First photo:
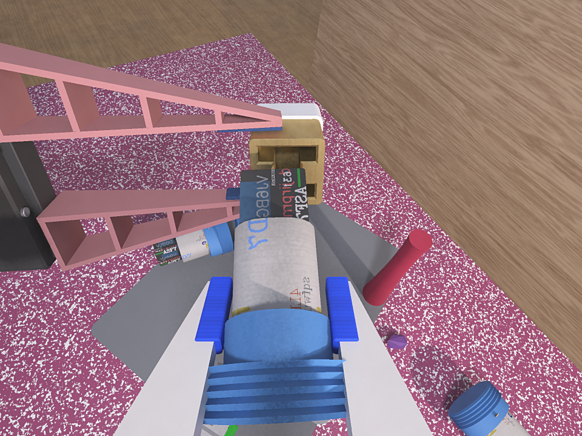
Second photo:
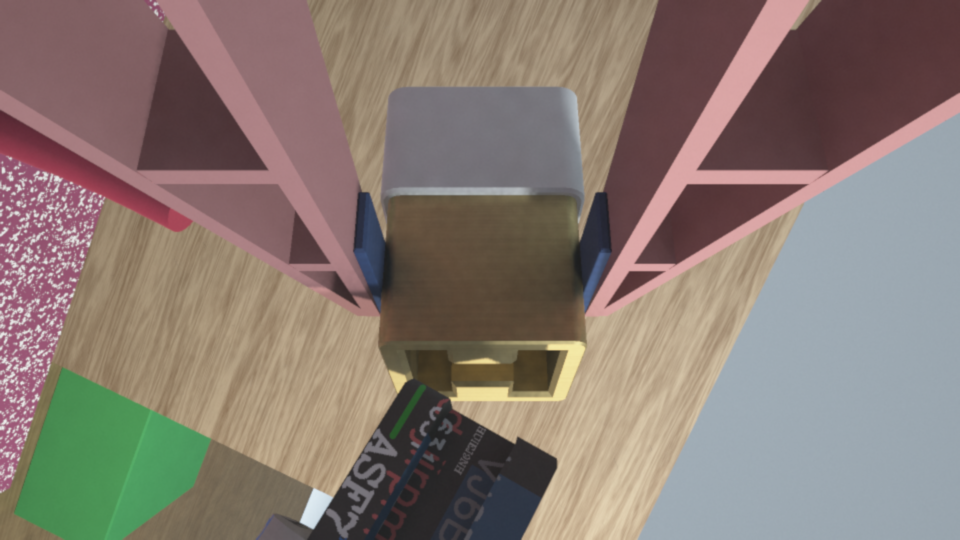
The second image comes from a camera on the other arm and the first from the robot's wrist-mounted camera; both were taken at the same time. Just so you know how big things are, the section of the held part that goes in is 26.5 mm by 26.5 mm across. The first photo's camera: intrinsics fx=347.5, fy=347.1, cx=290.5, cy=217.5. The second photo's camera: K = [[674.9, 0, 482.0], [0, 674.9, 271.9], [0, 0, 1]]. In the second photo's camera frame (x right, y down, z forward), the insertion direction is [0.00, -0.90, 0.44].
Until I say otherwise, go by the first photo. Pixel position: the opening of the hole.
(287, 174)
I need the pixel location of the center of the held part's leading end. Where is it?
(274, 185)
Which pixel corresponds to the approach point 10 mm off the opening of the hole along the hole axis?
(287, 183)
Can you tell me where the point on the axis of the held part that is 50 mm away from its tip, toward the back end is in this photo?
(277, 296)
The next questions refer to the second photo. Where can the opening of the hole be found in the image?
(482, 376)
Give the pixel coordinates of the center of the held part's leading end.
(484, 433)
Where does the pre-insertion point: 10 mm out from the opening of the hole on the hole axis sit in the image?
(482, 429)
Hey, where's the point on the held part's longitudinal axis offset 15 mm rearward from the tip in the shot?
(439, 515)
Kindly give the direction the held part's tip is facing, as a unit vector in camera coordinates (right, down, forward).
[0.49, -0.79, 0.36]
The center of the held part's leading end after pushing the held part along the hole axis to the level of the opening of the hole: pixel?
(484, 366)
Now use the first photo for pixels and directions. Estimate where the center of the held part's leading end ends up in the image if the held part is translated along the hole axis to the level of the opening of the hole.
(274, 173)
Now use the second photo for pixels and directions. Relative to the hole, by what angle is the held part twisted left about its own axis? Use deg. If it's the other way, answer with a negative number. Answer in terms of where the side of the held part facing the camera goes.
0
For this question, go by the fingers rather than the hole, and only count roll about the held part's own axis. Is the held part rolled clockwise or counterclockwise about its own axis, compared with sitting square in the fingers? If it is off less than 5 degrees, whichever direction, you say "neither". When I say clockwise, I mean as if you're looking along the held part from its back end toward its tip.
neither
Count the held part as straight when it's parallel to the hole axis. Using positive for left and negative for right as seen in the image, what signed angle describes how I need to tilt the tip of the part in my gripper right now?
29°
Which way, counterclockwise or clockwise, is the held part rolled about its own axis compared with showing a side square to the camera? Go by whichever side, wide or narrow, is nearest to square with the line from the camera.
counterclockwise
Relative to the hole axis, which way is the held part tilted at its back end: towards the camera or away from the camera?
away
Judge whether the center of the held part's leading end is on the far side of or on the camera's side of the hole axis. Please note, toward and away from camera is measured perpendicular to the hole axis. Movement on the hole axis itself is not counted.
camera's side
